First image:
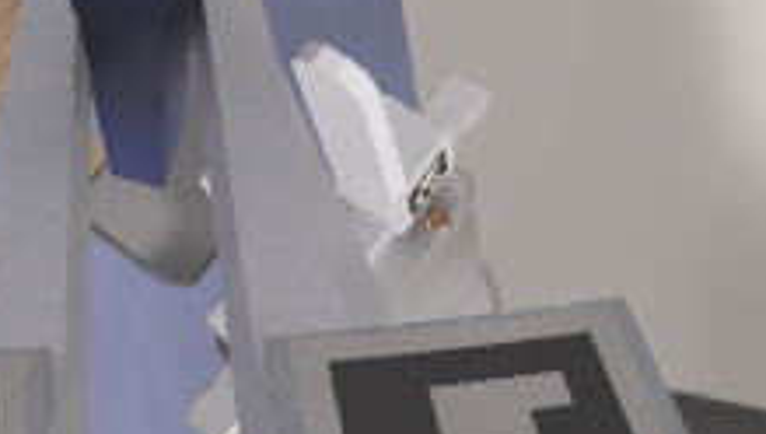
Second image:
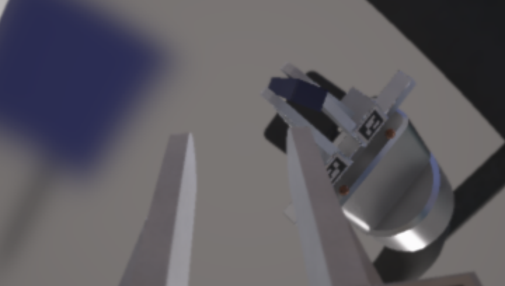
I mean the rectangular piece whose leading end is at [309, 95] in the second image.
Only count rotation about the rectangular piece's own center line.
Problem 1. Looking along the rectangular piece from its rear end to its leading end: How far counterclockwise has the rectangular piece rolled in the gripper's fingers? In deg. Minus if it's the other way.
-19

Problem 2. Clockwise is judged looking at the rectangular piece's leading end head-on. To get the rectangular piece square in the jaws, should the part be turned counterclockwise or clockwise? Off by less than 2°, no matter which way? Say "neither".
Clockwise
